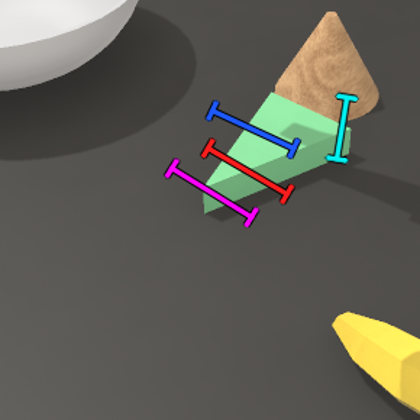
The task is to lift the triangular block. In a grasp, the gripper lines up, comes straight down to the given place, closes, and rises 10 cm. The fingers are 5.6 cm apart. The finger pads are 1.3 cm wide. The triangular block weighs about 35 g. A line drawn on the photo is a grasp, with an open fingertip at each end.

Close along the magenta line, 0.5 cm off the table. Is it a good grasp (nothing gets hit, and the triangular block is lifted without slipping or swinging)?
Yes
